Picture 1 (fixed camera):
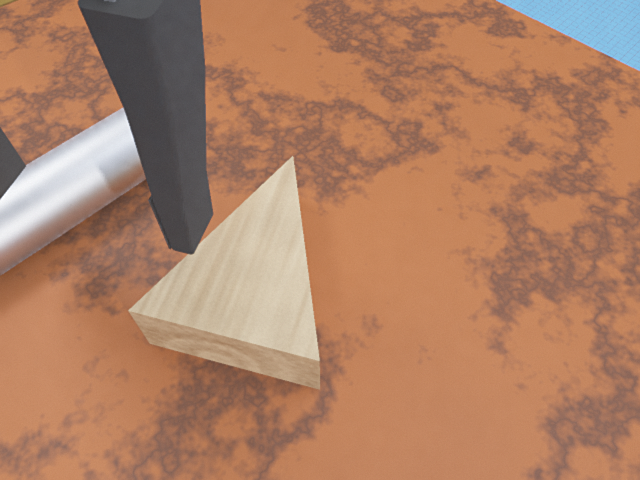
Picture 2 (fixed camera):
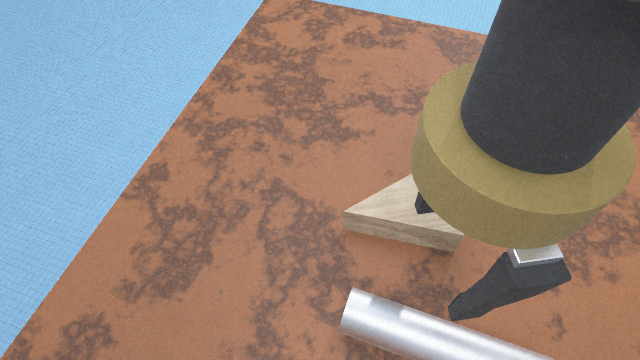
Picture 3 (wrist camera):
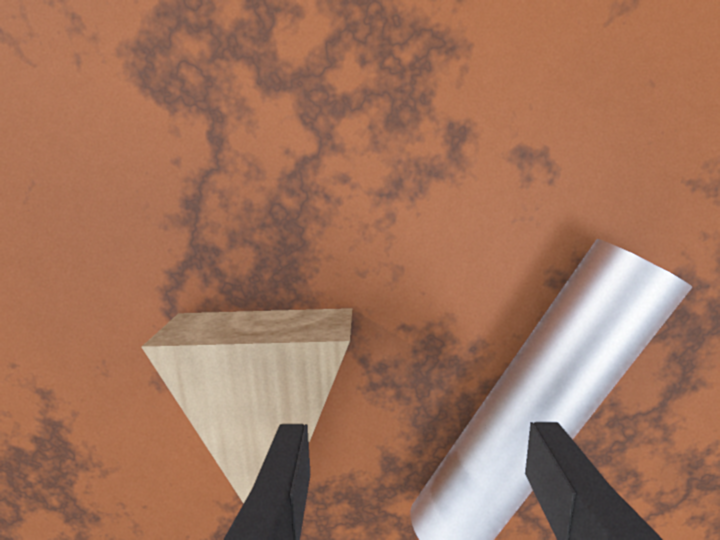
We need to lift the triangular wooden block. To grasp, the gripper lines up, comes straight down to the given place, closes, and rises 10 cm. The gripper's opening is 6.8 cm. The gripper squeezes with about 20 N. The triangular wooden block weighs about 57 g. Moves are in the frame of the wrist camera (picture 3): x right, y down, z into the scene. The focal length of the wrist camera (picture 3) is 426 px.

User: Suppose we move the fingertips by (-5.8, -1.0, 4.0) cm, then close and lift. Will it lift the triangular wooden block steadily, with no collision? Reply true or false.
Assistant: true

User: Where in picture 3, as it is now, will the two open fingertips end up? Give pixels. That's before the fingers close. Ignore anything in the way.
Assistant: (179, 382) and (346, 381)

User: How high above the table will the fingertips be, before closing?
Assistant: 1.0 cm

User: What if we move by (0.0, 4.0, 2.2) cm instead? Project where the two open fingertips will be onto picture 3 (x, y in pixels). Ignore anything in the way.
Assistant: (316, 533) and (503, 532)

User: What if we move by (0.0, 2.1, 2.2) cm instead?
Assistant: (316, 481) and (503, 480)

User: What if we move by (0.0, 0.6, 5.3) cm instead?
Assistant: (323, 412) and (479, 411)

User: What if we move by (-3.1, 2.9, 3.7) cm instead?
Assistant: (242, 482) and (412, 481)

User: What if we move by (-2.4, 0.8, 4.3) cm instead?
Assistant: (264, 426) and (429, 424)

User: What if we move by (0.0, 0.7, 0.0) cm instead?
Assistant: (309, 471) and (527, 470)
